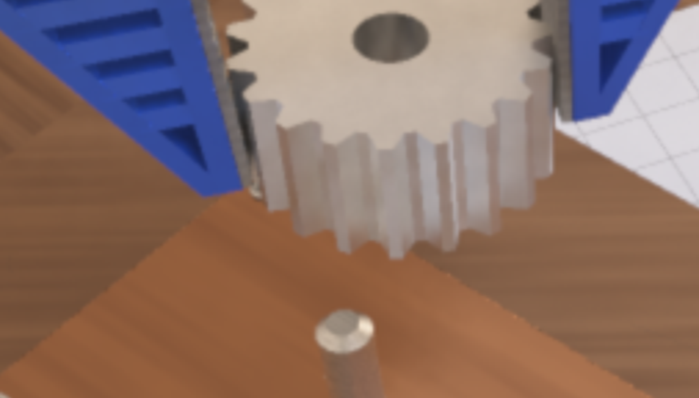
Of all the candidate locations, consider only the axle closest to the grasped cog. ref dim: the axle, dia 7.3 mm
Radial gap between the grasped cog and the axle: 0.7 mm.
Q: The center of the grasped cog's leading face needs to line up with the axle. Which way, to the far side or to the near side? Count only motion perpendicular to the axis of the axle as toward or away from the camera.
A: near side
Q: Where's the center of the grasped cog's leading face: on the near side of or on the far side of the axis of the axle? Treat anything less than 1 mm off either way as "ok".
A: far side
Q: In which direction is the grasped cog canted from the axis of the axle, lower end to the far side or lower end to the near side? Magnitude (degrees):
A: near side, 1°
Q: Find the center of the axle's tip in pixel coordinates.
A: [342, 323]
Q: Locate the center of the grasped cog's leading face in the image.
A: [401, 147]
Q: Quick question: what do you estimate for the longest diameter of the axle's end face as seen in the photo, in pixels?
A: 34 px
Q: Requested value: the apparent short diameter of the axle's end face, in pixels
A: 26 px
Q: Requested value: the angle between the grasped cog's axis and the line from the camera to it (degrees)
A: 48°
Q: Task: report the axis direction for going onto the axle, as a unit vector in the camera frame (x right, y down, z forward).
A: [0.00, 0.54, 0.84]
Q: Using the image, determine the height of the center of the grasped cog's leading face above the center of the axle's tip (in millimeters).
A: 24 mm
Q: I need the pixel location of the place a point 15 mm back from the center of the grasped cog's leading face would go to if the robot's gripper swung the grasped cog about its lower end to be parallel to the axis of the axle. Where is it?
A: [387, 46]
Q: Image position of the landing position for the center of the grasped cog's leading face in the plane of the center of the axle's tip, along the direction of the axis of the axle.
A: [421, 288]
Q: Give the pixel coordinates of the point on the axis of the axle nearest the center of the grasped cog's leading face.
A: [314, 183]
